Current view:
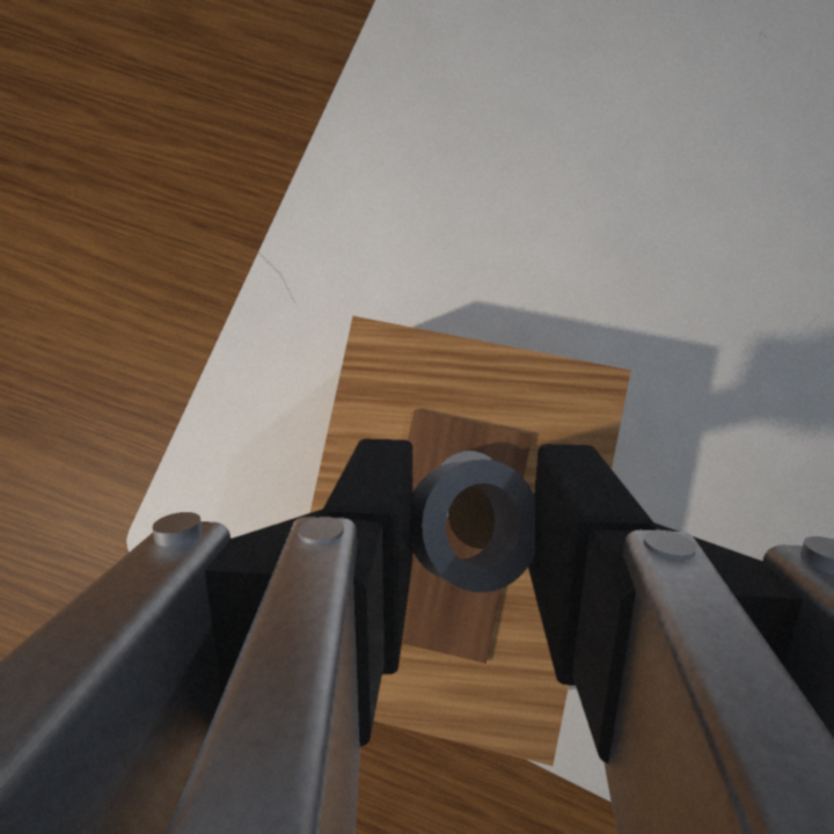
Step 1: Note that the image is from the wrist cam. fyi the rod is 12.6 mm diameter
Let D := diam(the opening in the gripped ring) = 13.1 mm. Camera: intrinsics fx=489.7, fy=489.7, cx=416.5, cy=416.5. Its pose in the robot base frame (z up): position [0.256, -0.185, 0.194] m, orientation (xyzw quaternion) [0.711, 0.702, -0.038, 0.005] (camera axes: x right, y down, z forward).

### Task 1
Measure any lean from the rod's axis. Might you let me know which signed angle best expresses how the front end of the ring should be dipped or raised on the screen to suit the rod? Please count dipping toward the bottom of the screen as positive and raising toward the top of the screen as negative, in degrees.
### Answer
-5°

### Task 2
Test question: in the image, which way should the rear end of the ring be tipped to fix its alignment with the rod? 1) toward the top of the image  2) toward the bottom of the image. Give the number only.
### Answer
2

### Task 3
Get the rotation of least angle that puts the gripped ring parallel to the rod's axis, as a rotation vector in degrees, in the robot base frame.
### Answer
[22, 5, 0]

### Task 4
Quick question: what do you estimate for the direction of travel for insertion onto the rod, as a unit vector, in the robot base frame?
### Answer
[0.00, 0.00, -1.00]

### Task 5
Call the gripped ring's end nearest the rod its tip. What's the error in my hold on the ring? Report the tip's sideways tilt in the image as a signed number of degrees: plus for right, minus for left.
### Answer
-22°

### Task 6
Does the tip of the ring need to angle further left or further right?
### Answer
Further right

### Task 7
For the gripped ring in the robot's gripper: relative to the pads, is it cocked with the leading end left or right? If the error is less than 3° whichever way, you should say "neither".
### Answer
left

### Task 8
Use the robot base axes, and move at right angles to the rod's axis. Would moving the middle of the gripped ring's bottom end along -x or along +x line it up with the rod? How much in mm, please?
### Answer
0.5 mm -x

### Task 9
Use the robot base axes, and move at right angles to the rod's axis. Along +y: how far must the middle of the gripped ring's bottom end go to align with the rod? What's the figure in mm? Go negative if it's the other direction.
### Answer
+4.0

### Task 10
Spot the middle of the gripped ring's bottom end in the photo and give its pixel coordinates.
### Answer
(461, 520)

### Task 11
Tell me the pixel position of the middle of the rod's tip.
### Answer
(482, 514)

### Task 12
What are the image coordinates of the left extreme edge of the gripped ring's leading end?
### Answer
(405, 521)

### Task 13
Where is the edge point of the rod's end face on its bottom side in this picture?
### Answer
(482, 549)

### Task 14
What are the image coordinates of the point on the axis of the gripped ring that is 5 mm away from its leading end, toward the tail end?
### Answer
(473, 522)

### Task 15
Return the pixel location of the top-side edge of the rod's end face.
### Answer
(482, 479)

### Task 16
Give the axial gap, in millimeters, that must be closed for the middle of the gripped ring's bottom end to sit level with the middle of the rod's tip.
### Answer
Hard to tell when looking along the axis: roughly 0 to 9 mm. A side view would settle it.

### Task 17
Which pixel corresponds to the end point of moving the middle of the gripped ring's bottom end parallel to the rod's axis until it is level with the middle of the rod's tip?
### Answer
(460, 517)
